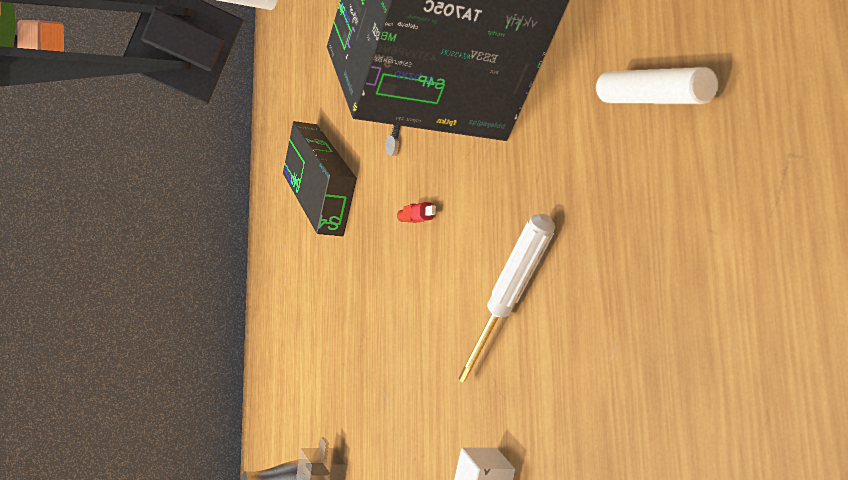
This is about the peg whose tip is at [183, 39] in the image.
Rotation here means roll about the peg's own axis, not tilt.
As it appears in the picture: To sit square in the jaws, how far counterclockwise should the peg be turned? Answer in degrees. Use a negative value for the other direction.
20
